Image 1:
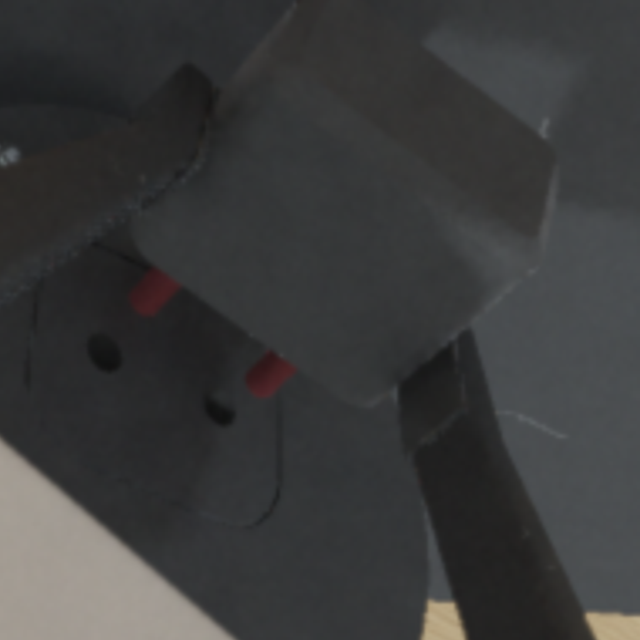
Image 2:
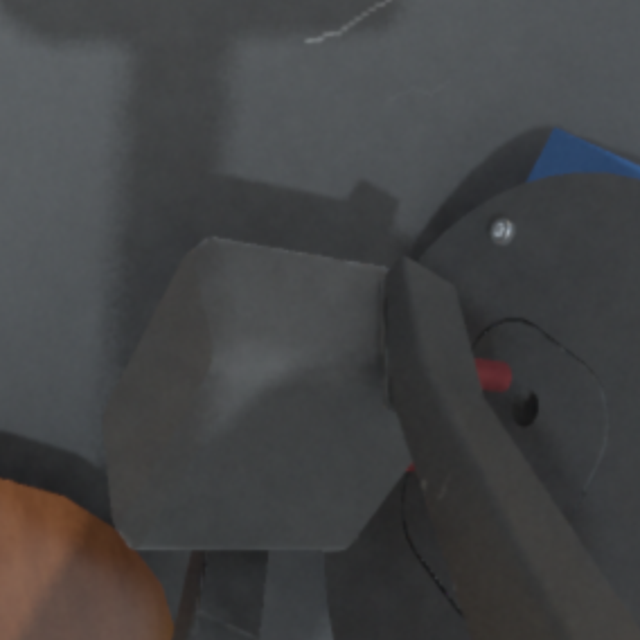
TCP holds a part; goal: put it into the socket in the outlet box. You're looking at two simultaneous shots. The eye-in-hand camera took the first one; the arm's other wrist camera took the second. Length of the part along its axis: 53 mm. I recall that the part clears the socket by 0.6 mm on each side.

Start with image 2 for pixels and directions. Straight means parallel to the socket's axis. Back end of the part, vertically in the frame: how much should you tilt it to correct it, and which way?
8°, up
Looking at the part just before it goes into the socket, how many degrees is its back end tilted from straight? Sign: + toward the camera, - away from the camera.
-4°
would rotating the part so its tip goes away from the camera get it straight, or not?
yes
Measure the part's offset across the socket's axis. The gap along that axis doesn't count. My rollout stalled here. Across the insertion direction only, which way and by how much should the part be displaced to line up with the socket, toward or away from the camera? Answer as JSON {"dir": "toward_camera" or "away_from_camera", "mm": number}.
{"dir": "toward_camera", "mm": 4}
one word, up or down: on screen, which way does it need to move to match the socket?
down
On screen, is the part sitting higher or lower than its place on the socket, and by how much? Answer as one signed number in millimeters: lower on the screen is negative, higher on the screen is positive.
+5 mm
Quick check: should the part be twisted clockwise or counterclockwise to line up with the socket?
counterclockwise
